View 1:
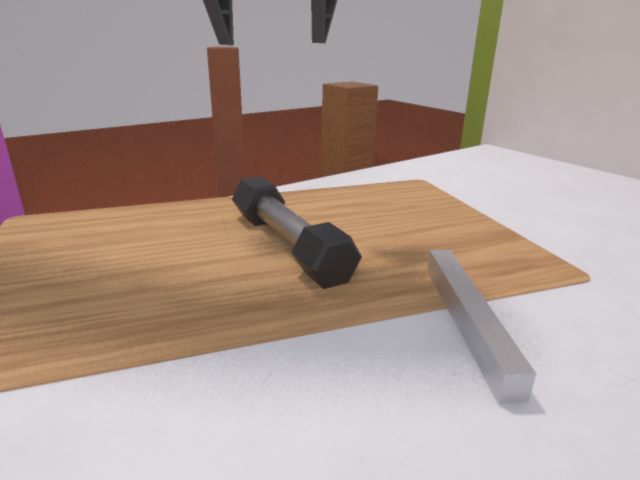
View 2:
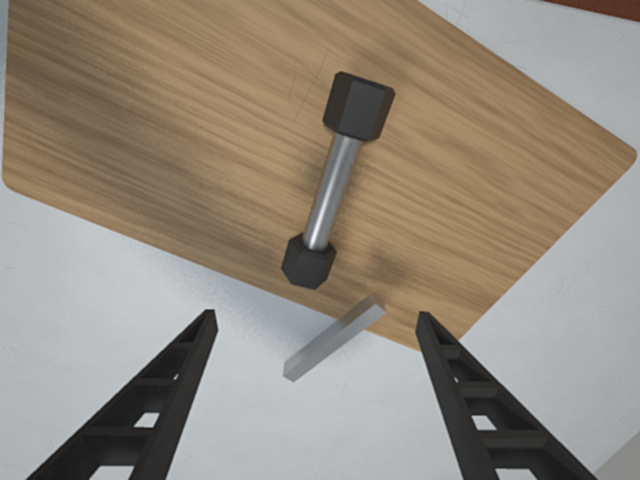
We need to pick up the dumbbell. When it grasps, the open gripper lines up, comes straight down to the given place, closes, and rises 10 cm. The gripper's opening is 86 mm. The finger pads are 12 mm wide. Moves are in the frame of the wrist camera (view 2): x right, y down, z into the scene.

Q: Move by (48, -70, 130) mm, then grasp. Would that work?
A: No.

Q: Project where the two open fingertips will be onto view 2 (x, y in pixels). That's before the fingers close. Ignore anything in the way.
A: (324, 196) and (428, 197)

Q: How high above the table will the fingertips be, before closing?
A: 23 mm

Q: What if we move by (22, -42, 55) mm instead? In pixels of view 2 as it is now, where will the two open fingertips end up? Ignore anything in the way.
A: (282, 226) and (425, 228)

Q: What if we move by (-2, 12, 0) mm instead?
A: (213, 348) and (413, 350)

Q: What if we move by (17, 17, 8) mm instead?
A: (260, 352) and (450, 354)

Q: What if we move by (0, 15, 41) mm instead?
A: (240, 328) and (395, 329)
